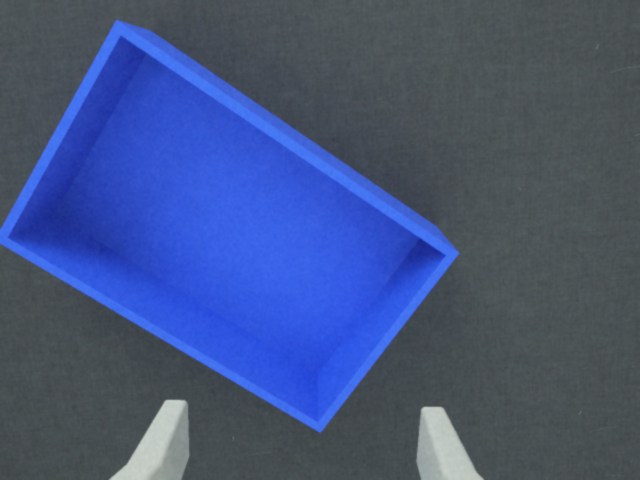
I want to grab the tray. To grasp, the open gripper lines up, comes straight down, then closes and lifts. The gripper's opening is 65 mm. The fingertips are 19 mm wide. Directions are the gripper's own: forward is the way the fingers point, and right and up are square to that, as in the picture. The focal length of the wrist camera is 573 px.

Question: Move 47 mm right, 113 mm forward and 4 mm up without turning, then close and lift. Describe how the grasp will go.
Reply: It's held firmly, and lifts cleanly.
